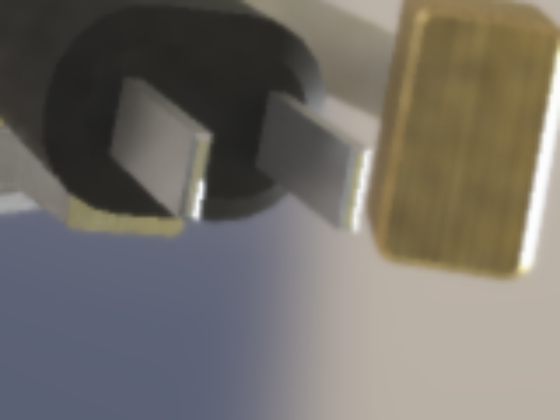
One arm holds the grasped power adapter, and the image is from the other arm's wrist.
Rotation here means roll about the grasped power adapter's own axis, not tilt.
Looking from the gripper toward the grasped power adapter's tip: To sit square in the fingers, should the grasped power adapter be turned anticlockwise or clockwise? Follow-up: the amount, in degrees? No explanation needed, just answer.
0 degrees
